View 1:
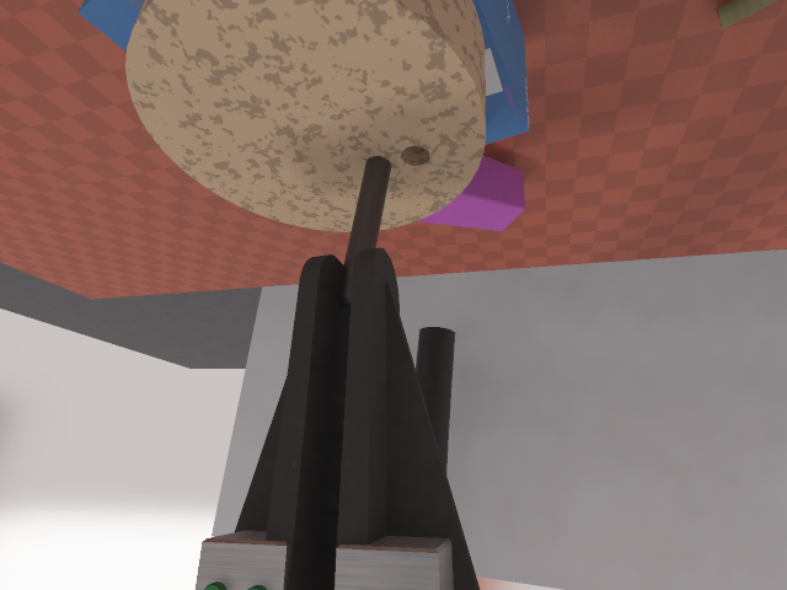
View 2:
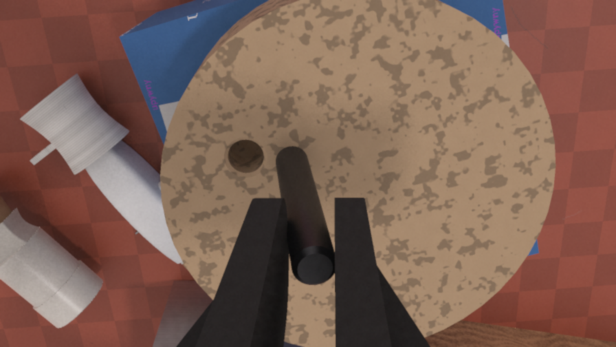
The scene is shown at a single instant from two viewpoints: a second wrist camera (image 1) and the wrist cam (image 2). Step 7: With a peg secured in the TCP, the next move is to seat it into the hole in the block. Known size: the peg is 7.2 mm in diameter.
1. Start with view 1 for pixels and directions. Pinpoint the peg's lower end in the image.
(379, 162)
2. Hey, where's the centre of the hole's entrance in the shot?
(415, 158)
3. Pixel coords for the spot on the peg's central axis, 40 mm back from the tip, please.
(352, 293)
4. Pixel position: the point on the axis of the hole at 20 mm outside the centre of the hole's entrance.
(411, 221)
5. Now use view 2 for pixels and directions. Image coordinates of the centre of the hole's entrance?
(245, 157)
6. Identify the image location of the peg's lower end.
(291, 159)
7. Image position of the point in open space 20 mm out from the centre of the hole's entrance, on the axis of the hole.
(238, 196)
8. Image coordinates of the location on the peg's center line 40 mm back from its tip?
(312, 257)
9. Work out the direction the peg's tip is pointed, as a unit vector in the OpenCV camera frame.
[-0.11, -0.41, 0.91]
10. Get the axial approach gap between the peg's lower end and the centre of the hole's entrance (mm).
0 mm
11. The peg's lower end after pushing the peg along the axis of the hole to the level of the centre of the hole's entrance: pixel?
(291, 159)
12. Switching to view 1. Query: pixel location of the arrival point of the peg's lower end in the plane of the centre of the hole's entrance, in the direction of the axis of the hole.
(379, 161)
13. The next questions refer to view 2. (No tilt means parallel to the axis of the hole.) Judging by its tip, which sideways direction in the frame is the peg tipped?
Left
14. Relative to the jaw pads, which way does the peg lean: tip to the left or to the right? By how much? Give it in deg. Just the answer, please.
Left, 8.5 degrees
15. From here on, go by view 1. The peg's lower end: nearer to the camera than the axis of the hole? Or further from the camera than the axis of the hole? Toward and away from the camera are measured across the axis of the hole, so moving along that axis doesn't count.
Further
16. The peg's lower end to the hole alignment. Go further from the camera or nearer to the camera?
Nearer
